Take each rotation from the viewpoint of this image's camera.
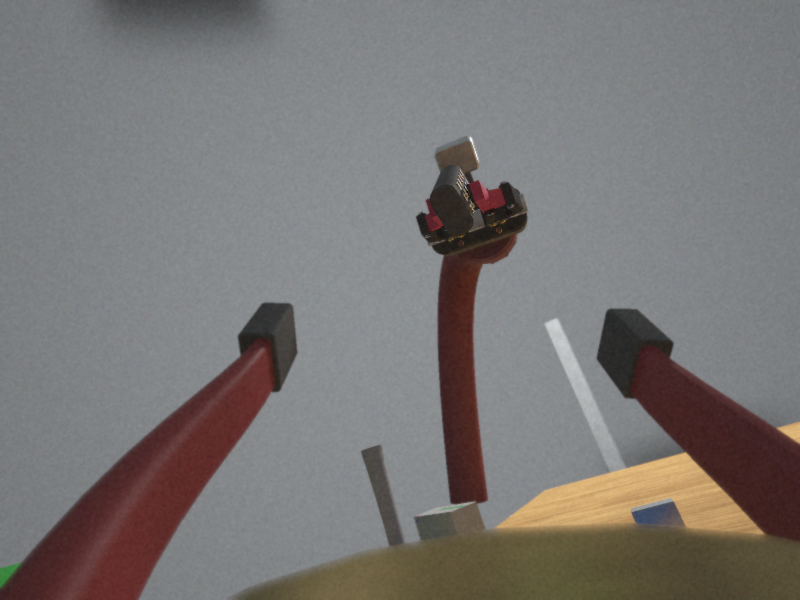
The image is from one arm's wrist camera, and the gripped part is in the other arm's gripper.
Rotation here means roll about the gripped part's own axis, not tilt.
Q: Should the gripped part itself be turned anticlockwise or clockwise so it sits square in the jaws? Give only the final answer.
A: clockwise
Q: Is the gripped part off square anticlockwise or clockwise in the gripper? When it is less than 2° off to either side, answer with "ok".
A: anticlockwise
